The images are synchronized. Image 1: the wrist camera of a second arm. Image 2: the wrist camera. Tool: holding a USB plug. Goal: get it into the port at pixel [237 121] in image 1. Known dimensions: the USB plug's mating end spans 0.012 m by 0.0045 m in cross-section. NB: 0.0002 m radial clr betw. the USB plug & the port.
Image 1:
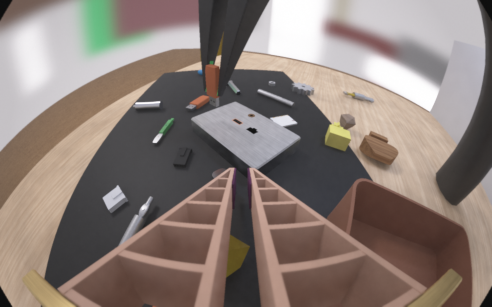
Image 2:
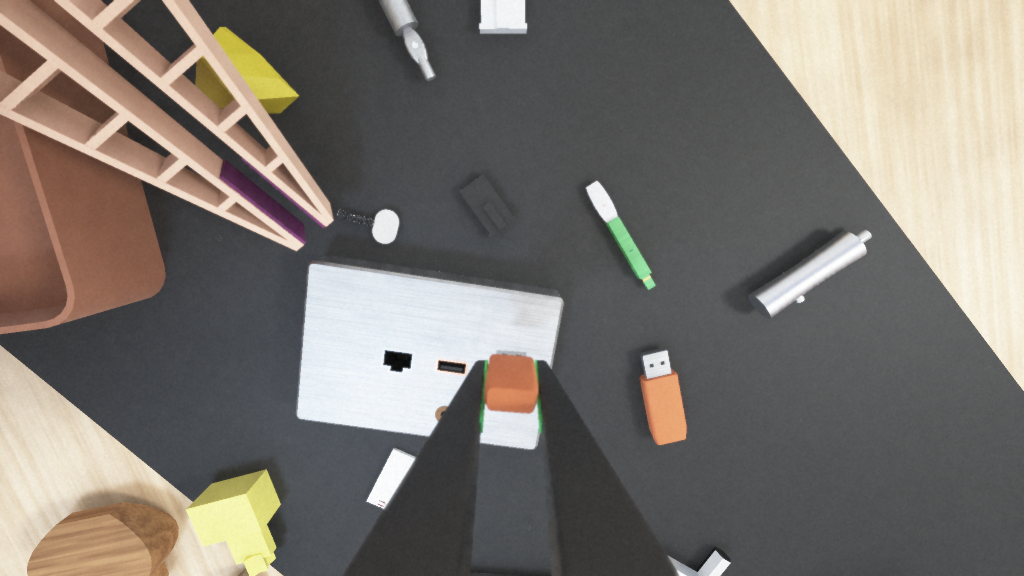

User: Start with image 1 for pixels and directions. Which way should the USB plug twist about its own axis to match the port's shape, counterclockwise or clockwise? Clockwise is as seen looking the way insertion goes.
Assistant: Clockwise

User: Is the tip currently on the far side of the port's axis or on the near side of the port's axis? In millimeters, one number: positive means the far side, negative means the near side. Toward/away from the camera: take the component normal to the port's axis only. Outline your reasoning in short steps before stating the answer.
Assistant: Image 1: tip at [214, 104], port at [237, 121]
Image 2: tip at [511, 356], port at [451, 367]
Let g be the gap along the axis, d the offset away from image 1's camera, and s the offset to the right in image 1
s ≈ -26.2 mm
In image 1 it looks 18.9 mm out along the axis: 0.85 g + 0.52 d + 0.04 s = 18.9
In image 2 it looks 21.8 mm across the axis (right is positive): 0.86 d - 0.52 s = 21.8
Solving: g = 17.7 mm, d = 9.5 mm
Answer: 9.5

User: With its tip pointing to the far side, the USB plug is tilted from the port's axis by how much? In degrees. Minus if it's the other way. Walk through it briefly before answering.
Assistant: If it were straight, the USB plug would be seen about 64° from end-on
It's seen about 61° from end-on
Its tail end leans 64 - 61 = 3° to the near side, so its tip points to the far side
Answer: 3

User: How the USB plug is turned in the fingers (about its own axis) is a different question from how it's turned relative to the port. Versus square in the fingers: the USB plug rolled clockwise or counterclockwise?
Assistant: Clockwise

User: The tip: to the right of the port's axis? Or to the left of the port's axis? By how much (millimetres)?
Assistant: Left, 26.2 mm

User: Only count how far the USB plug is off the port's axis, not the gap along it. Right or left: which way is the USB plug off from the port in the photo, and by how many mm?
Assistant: Left, 26.2 mm
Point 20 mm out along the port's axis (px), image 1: [237, 106]
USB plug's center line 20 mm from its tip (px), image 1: [213, 88]
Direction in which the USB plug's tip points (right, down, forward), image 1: [-0.05, 0.70, 0.71]
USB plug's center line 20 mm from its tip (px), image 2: [511, 372]
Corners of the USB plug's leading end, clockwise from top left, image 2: [496, 349], [526, 352], [525, 362], [495, 360]
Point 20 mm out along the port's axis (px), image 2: [446, 385]
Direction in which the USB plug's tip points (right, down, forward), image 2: [0.00, -0.14, 0.99]
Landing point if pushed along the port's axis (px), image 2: [509, 342]
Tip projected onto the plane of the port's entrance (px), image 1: [215, 117]
